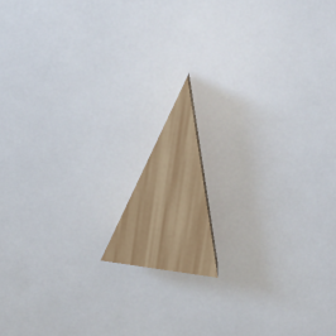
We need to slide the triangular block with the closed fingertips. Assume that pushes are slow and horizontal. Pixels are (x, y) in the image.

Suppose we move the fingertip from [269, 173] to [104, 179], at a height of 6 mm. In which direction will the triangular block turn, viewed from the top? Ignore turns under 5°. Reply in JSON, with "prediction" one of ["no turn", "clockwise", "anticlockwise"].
{"prediction": "anticlockwise"}
